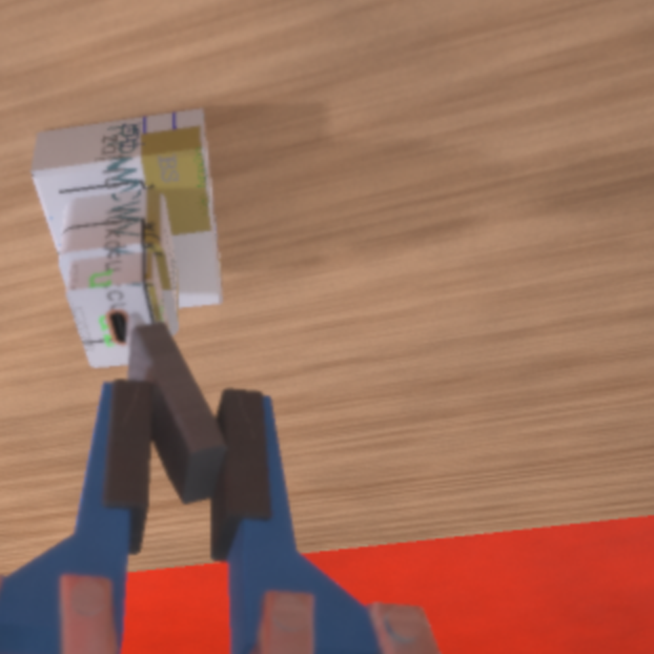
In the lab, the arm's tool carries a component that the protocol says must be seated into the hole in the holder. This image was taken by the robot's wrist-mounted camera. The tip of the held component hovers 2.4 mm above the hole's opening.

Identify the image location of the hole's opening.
(120, 327)

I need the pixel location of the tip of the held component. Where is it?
(133, 328)

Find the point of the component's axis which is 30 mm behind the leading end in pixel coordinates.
(190, 447)

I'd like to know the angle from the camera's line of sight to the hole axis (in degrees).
47°

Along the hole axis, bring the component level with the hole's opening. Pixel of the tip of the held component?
(133, 318)

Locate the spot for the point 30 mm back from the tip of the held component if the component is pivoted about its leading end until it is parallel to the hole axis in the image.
(128, 464)

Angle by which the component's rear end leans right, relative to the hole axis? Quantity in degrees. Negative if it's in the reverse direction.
19

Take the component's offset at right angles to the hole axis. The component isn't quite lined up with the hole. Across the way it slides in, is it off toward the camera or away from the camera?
toward

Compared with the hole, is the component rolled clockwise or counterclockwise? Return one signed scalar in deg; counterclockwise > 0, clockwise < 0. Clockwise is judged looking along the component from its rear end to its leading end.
-15

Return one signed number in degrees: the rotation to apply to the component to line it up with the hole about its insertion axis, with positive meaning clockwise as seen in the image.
-15

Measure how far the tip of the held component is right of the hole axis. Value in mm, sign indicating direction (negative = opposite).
2.4

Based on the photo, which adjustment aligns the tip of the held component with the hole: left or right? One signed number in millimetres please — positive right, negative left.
-2.4

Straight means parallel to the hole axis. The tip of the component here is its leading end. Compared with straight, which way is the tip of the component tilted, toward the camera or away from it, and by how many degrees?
Away from the camera, 6°

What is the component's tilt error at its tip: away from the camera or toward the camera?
The tip is off by 6° away from the camera.

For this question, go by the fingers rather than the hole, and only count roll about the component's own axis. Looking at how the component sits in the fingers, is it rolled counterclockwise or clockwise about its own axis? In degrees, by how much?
counterclockwise, 1°
